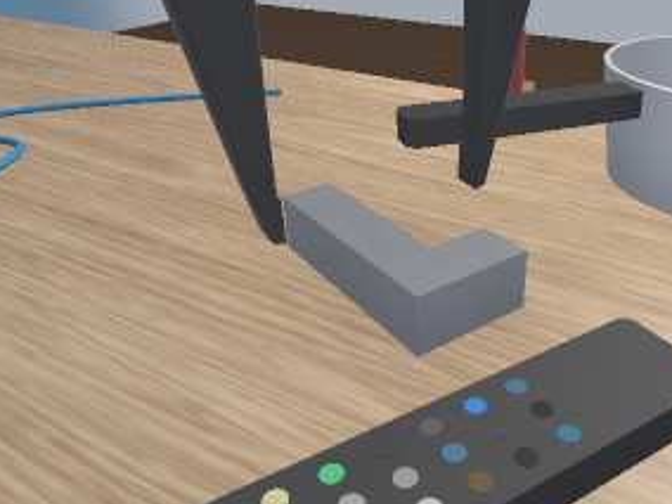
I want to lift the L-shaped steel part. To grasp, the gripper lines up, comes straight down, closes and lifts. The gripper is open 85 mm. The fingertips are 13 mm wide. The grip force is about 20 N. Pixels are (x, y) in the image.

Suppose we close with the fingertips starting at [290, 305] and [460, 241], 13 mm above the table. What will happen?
It's held firmly, and lifts cleanly.
